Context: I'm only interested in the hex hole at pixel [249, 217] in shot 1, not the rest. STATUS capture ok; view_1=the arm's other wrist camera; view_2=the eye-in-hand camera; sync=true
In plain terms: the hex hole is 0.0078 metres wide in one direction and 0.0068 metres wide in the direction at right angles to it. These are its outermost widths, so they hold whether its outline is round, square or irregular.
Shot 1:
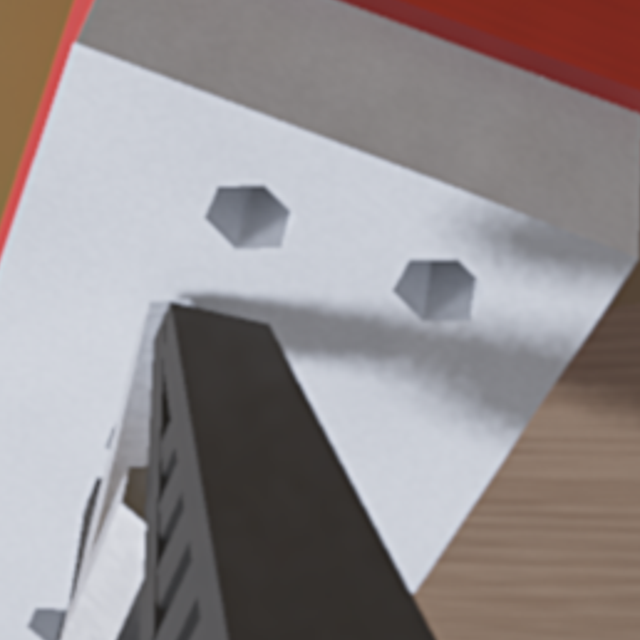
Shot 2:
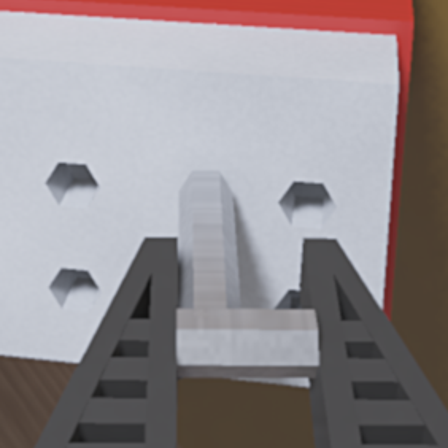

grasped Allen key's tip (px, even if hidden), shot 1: (178, 326)
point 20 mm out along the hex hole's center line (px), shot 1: (198, 400)
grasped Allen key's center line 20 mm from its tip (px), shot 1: (143, 491)
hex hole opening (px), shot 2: (307, 204)
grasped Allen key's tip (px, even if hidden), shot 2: (205, 189)
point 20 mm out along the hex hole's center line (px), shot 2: (298, 288)
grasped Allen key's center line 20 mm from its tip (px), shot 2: (208, 278)
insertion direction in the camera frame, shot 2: [0.15, -0.31, 0.94]
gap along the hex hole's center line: 1.5 mm
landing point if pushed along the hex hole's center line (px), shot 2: (207, 184)
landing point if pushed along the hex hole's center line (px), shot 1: (181, 313)

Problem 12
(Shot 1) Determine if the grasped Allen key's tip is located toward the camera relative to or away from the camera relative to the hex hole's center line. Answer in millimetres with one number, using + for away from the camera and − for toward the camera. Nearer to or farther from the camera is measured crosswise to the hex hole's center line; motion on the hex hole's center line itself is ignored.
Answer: 13.1

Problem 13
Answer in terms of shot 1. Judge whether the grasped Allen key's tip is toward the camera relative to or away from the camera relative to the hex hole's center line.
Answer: away

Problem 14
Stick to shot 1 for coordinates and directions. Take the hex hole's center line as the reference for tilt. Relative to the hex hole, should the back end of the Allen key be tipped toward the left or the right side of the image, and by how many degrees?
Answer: Toward the left side, 3.4 degrees

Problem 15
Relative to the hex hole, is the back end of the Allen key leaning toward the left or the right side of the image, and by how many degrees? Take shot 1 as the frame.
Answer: Toward the right side, 3.4 degrees

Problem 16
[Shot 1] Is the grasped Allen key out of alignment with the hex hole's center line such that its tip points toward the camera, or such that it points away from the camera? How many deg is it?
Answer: 8.5° away

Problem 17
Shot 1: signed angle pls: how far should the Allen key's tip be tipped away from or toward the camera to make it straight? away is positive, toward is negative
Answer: -8.5°

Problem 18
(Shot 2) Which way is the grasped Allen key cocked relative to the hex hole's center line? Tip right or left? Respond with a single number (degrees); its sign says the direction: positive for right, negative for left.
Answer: -9.0

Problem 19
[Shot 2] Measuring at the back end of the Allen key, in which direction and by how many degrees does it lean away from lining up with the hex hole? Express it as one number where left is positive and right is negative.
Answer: -9.0°
